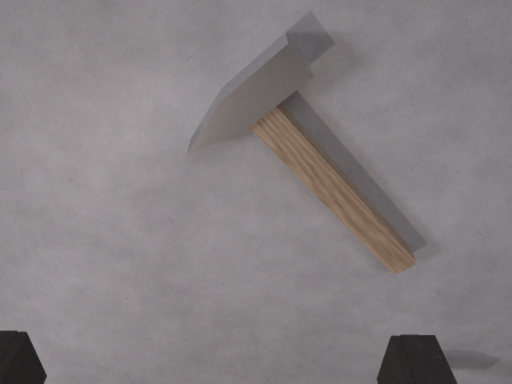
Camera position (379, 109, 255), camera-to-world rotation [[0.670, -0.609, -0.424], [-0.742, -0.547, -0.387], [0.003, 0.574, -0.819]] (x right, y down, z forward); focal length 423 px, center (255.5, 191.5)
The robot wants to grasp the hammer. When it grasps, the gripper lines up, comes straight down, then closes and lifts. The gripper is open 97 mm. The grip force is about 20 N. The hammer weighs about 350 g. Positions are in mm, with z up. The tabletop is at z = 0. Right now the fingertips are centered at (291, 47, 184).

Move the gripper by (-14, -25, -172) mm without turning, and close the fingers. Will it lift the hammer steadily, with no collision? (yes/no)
no

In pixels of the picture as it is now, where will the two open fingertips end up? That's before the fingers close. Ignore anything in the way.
(174, 144) and (323, 146)

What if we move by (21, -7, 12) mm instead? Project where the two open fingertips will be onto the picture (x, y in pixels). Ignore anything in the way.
(83, 371) and (482, 374)

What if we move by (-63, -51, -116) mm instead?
(148, 264) and (306, 266)

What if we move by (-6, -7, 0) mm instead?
(51, 371) and (382, 374)

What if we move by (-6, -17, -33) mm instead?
(113, 299) and (377, 302)
